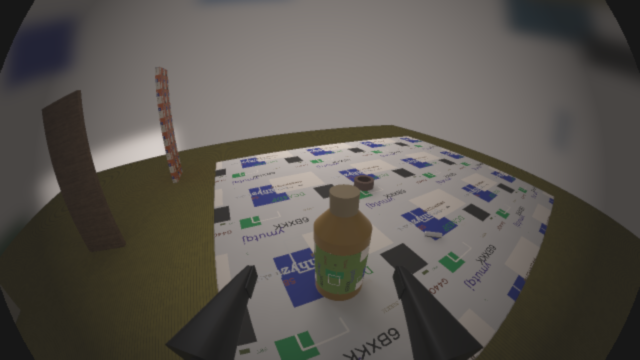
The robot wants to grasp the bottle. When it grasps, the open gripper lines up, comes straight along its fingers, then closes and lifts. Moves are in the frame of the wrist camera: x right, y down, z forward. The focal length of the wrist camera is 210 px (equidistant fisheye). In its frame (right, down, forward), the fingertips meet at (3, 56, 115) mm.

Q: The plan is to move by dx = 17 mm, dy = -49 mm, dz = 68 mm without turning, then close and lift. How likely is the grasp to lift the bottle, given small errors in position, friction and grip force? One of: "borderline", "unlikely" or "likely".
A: borderline

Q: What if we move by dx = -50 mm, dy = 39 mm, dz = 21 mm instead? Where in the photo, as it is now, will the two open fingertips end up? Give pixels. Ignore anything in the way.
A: (211, 295) and (313, 307)

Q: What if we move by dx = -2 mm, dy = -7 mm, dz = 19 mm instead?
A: (260, 251) and (383, 252)

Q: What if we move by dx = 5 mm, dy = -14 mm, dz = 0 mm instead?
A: (262, 250) and (403, 249)

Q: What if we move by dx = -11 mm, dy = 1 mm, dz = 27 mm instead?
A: (252, 255) and (367, 258)

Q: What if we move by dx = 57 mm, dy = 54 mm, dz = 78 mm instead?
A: (338, 287) and (415, 282)

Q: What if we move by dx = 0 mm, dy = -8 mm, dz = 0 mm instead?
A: (255, 258) and (395, 258)

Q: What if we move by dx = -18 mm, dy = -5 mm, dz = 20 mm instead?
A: (240, 251) and (360, 255)

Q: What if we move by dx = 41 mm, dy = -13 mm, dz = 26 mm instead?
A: (322, 240) and (432, 235)
